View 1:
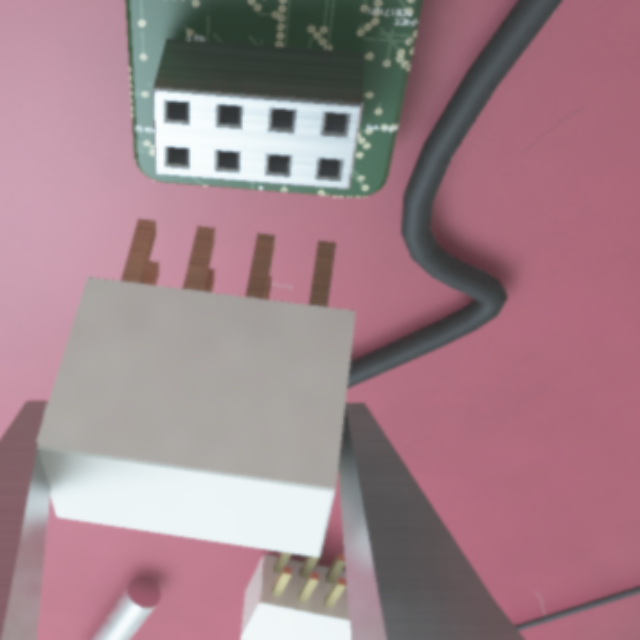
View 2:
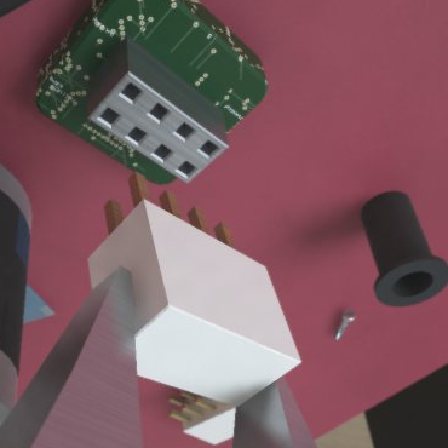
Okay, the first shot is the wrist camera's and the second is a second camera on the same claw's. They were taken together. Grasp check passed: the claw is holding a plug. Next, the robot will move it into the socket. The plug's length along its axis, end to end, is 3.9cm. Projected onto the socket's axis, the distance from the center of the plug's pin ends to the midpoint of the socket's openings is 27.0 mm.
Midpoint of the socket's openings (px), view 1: (254, 141)
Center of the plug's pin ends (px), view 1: (235, 257)
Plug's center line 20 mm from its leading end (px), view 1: (211, 375)
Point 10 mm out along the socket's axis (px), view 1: (248, 181)
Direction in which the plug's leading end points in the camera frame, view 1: [0.17, -0.84, 0.51]
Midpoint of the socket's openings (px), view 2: (160, 134)
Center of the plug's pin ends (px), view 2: (168, 216)
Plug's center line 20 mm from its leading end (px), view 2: (187, 285)
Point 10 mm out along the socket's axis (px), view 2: (163, 162)
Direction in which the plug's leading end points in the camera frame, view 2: [-0.20, -0.79, 0.58]
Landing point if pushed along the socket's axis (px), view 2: (161, 134)
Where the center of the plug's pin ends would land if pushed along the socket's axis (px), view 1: (252, 141)
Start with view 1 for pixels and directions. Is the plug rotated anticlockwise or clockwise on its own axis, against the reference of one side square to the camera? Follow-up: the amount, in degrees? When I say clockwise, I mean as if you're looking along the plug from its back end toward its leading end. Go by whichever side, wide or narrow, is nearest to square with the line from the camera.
Anticlockwise, 7 degrees
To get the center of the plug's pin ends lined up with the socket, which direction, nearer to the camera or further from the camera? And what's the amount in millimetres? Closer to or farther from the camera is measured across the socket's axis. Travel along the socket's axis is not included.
0.0 mm
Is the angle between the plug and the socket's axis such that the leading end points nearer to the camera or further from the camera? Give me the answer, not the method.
Nearer
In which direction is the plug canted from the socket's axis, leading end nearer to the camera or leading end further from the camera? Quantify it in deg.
Nearer, 7 degrees
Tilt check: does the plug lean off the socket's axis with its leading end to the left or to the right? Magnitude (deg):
Right, 3 degrees
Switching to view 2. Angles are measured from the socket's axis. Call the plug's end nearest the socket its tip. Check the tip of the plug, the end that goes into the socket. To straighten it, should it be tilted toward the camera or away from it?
Toward the camera
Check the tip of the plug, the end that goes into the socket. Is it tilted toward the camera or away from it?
Away from it
